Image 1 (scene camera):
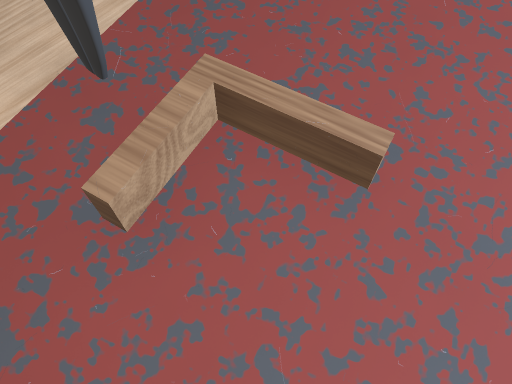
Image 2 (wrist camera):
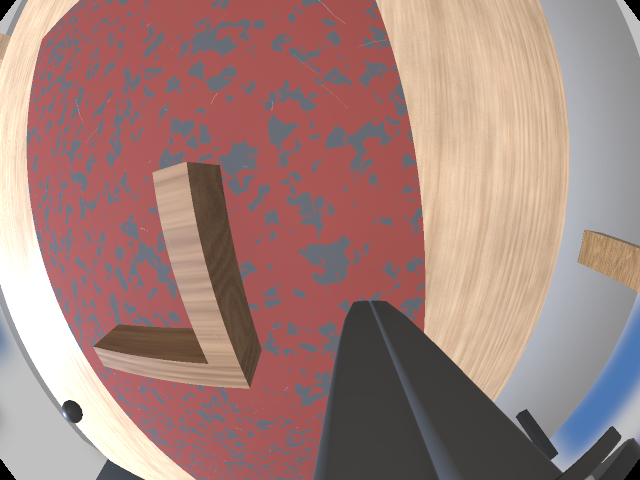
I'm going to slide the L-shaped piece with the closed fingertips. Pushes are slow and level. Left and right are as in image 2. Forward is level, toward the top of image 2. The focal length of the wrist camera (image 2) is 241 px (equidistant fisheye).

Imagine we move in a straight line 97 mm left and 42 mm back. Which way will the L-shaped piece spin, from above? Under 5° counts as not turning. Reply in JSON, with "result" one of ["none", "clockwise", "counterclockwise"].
{"result": "clockwise"}

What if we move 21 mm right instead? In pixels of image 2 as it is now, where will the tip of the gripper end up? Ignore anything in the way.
(410, 301)

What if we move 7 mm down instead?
(366, 297)

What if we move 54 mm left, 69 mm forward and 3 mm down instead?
(248, 152)
